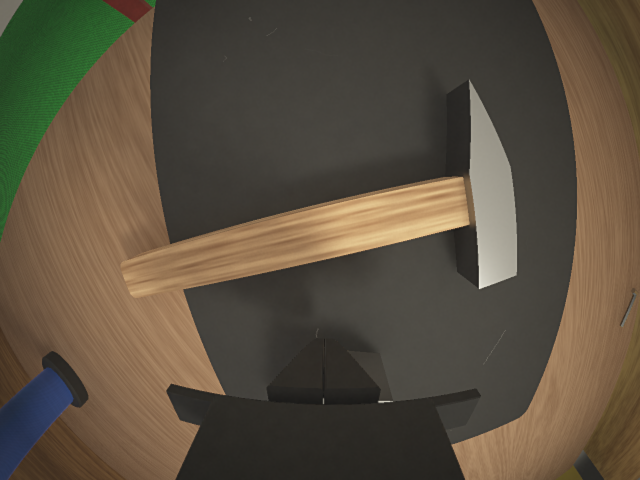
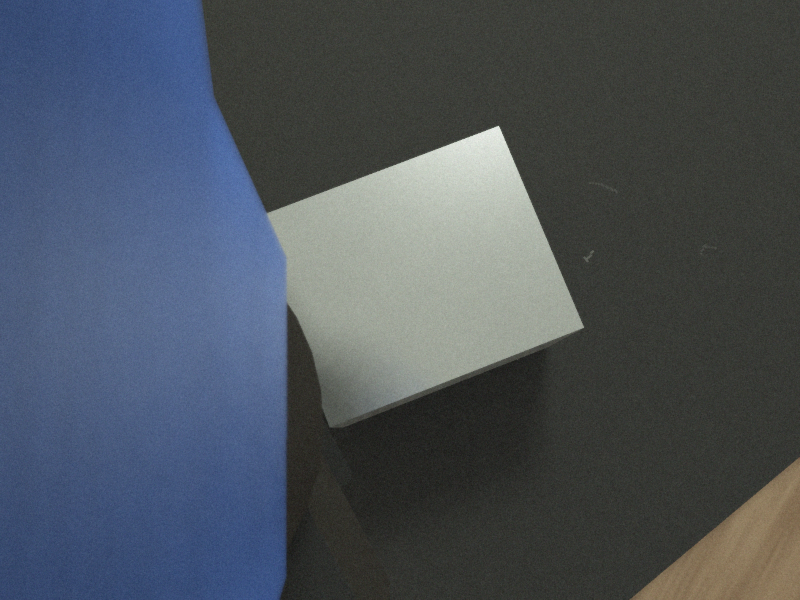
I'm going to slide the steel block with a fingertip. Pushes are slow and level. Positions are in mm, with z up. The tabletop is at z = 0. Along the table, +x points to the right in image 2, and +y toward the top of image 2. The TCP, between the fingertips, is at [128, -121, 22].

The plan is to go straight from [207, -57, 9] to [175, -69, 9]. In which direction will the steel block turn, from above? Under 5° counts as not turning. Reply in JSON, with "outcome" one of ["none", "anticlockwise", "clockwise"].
{"outcome": "anticlockwise"}
